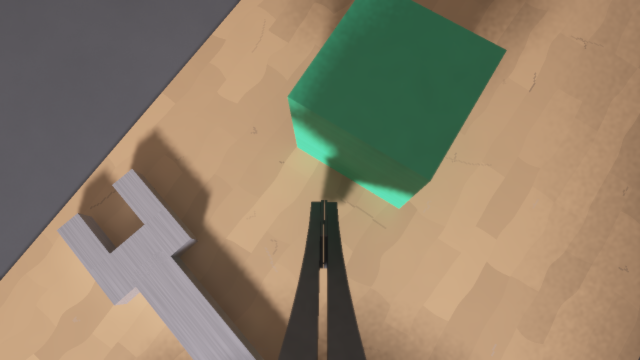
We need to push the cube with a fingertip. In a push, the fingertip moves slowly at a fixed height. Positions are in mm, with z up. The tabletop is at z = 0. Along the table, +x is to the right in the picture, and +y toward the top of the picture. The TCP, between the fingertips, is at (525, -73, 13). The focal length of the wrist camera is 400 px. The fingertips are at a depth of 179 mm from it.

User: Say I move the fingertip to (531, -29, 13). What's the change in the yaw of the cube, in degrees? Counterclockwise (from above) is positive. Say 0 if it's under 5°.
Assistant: -24

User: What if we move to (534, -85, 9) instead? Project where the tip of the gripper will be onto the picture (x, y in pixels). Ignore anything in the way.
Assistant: (344, 244)

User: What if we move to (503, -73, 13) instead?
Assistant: (276, 215)

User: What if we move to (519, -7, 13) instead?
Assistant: (312, 81)
